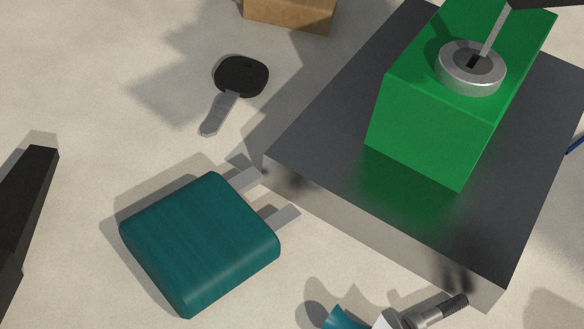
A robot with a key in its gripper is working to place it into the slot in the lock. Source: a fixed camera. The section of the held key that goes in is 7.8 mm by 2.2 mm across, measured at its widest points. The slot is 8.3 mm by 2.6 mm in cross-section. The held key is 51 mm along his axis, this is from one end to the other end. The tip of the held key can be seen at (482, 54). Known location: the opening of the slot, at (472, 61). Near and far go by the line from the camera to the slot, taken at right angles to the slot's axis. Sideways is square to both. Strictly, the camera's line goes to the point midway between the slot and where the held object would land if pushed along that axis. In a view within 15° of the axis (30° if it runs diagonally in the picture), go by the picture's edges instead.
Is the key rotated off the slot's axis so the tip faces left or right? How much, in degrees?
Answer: left, 3°
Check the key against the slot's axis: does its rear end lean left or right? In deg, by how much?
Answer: right, 3°
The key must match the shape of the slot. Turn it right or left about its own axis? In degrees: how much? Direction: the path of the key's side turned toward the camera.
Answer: left, 3°
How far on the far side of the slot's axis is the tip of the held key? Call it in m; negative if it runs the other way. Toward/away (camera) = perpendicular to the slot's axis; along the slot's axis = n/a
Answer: -0.0019
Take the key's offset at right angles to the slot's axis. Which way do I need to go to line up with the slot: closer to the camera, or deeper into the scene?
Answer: Deeper into the scene.
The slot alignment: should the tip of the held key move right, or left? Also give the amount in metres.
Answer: left, 0.0021 m
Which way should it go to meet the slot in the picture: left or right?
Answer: Left
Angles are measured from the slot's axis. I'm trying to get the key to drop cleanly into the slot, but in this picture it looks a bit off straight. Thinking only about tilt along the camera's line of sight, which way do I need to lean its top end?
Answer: Toward the camera
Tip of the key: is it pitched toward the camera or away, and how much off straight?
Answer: Toward, 7°
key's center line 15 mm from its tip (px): (503, 15)
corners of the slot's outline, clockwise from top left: (473, 53), (480, 56), (472, 69), (464, 65)
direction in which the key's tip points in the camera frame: [-0.20, 0.68, 0.70]
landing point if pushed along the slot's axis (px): (477, 66)
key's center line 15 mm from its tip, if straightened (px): (500, 16)
